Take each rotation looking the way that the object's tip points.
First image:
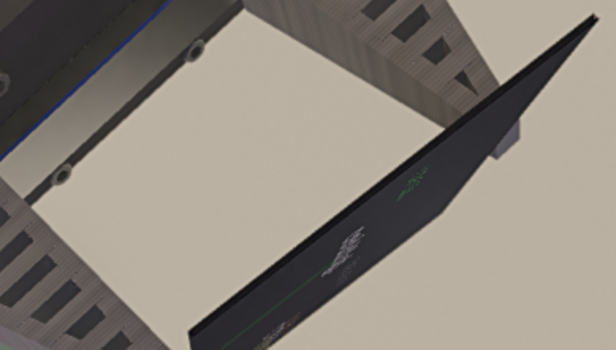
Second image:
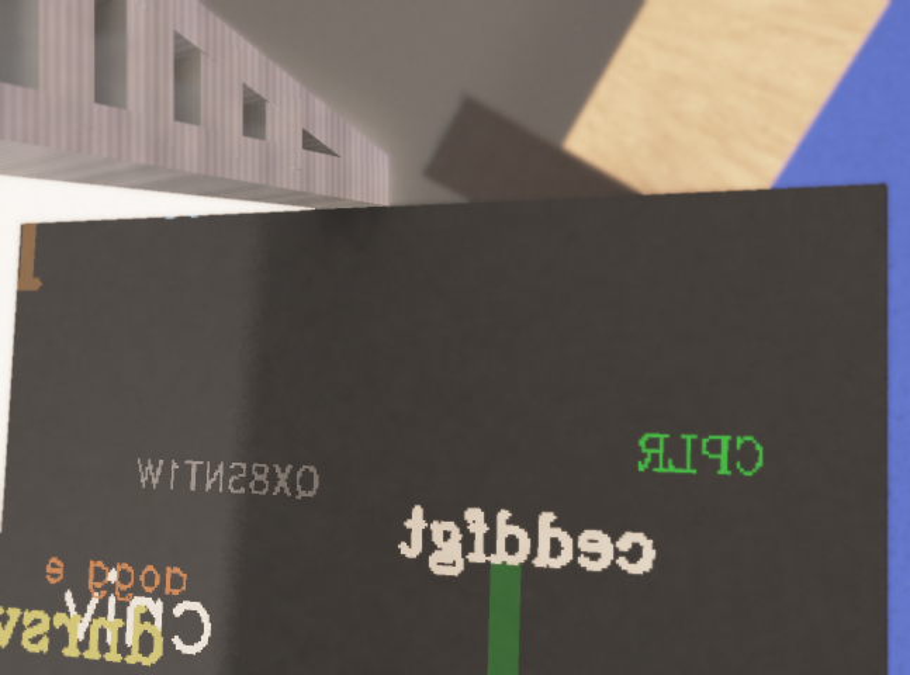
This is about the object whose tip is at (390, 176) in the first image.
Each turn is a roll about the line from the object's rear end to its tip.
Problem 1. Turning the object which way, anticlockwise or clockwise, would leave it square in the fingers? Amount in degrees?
4 degrees clockwise
